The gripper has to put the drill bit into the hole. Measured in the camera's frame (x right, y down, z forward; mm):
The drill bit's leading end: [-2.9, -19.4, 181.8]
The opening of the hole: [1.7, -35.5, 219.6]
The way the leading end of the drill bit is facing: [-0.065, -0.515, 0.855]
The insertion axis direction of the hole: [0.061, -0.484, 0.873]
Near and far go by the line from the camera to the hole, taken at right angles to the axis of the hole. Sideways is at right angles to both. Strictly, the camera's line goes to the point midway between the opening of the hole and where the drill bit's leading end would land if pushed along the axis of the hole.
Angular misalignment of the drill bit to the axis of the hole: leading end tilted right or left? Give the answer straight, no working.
left
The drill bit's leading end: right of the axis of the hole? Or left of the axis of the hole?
left
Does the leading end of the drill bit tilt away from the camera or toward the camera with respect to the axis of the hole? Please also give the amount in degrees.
toward, 0.9°
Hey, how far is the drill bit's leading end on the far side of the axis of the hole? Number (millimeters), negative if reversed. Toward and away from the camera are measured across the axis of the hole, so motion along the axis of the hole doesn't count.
-4
